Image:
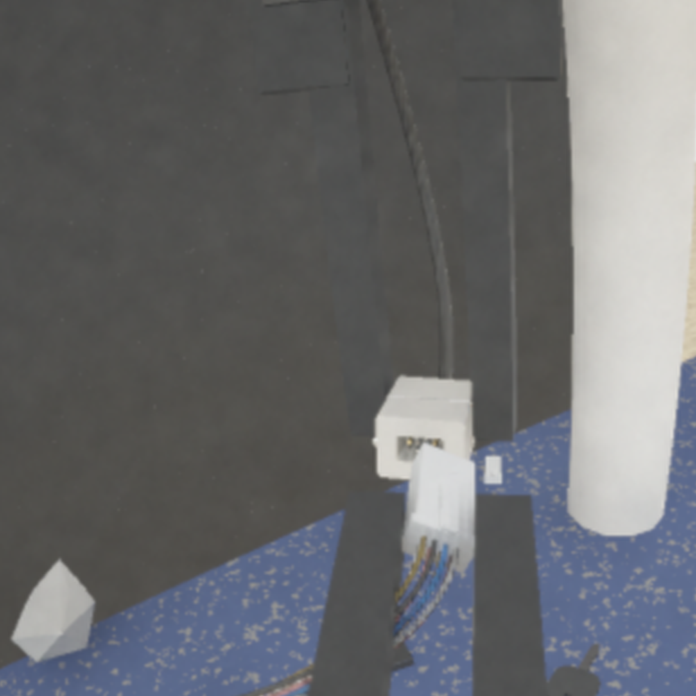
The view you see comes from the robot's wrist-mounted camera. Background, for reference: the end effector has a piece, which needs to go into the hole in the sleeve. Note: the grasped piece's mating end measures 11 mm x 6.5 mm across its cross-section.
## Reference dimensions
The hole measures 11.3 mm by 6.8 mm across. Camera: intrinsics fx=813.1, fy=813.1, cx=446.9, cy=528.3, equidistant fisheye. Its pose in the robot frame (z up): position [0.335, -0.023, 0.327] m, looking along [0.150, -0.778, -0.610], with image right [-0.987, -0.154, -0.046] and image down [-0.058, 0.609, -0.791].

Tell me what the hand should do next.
Tilt the piece's back end 8 degrees to the left, pivoting on its tip. Twist it 24 degrees anticlockwise, as seen from its back end. Move the piece 6 mm to the left and 15 mm away from the viewer. Then guide it straight in.

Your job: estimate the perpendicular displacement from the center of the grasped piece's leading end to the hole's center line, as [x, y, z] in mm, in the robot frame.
[10.3, 0.8, -11.8]

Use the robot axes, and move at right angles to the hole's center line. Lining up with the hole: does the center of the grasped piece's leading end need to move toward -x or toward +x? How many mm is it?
+x, 10 mm

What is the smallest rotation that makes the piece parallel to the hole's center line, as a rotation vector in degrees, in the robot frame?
[5, 1, -7]

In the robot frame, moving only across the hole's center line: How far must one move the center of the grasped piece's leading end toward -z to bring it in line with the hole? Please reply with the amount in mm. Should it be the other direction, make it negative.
+12

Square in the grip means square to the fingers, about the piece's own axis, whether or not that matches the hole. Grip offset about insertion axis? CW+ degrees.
+24°

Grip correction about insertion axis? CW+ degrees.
-24°

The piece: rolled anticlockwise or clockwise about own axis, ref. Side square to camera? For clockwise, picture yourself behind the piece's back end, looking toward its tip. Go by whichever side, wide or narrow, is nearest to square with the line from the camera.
Clockwise

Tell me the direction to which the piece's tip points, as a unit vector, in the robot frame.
[0.12, -0.99, 0.01]
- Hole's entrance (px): (420, 450)
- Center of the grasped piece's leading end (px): (442, 464)
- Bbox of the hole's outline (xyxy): [396, 435, 444, 465]
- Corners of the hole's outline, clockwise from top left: (396, 435), (444, 439), (444, 465), (396, 460)
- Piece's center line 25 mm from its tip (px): (437, 546)
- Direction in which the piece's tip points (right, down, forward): [0.03, -0.62, 0.78]
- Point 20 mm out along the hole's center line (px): (402, 494)
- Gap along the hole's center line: 27 mm
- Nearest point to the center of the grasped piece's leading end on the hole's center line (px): (395, 513)
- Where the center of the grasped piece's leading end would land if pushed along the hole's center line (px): (462, 405)
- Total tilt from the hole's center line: 9 degrees
